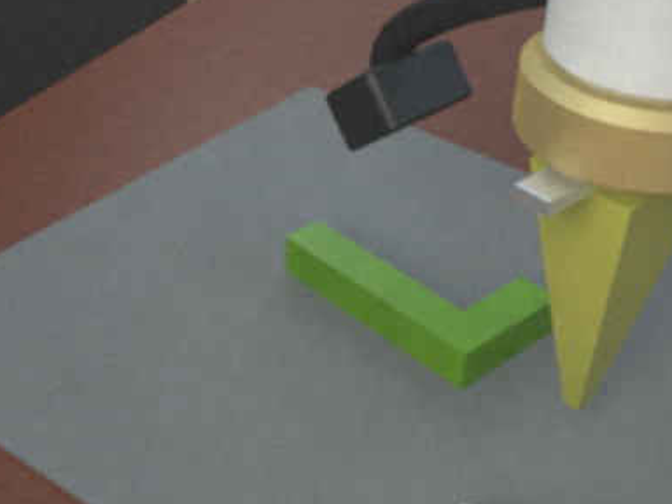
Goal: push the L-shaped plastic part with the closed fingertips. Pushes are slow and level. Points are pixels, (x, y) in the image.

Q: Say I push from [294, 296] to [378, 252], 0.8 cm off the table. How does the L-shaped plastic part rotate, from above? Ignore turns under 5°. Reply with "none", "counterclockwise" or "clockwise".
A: clockwise
